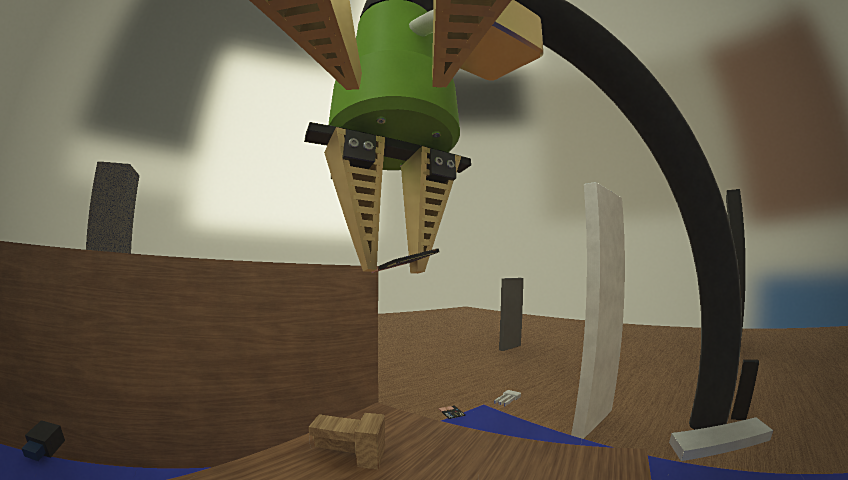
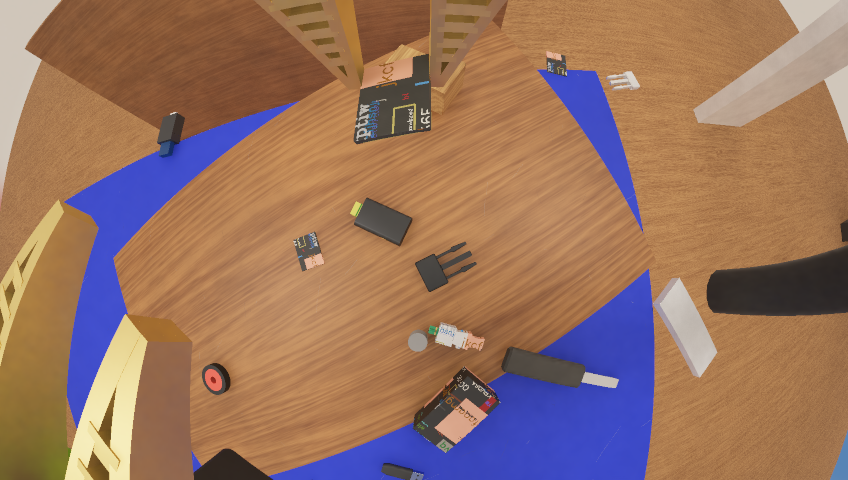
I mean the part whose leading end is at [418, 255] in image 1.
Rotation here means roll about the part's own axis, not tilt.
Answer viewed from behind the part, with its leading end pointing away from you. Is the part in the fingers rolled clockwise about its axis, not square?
yes
